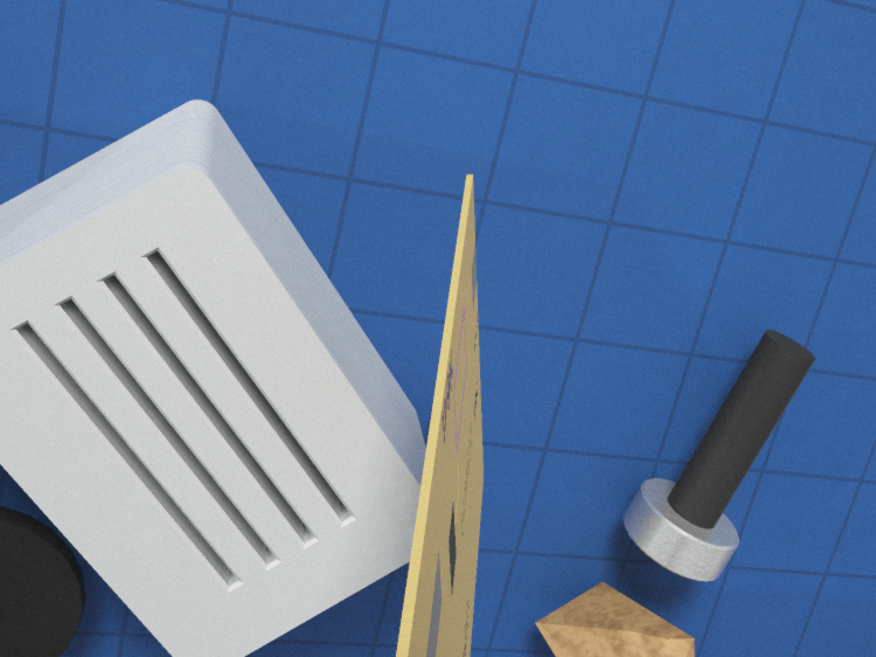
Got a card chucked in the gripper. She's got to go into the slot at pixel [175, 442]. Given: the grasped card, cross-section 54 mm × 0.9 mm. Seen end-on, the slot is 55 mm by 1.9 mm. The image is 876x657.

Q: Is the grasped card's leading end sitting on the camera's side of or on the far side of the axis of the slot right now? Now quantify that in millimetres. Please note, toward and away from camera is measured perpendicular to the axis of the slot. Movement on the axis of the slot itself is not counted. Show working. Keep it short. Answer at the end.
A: Tip at [475, 336], slot at [175, 442]
Gap along the axis ≈ 6.9 mm
Pushed straight in, it lands at [468, 316]
Its miss has a component of 82.8 px towards the camera
Scale that way ≈ 5.77 px/mm
Offset = 82.8 / 5.77 = 14.4 mm
Answer: 14.4 mm to the camera's side
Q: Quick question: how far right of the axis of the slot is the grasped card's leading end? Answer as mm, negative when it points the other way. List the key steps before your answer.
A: Tip at [475, 336], slot at [175, 442]
Gap along the axis ≈ 6.9 mm
Pushed straight in, it lands at [468, 316]
Its miss has a component of 305.8 px right
Scale that way ≈ 6.67 px/mm
Offset = 305.8 / 6.67 = 45.8 mm
Answer: +45.8
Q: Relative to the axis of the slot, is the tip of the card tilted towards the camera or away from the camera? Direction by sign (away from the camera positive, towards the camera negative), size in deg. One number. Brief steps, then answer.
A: Tip at [475, 336]
50 mm back along its center line: [450, 589]
If it were straight, that would be at [556, 538]
The difference has a component of 42.6 px away from the camera
At about 7.4 px/mm, that's 42.6 / 7.4 = 5.8 mm
Its tail end leans asin(5.8 / 50) = 7° that way, so its tip points towards the camera
Answer: -7
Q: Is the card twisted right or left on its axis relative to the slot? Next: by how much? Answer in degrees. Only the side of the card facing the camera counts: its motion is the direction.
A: 26° right
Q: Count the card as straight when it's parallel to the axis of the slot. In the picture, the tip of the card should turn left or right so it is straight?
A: left
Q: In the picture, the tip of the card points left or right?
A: right
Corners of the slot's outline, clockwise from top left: [61, 309], [72, 303], [275, 559], [265, 565]
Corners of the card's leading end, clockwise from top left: [467, 183], [473, 183], [483, 469], [477, 469]
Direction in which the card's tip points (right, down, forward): [0.00, -0.47, 0.88]
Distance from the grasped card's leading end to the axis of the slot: 48.1 mm
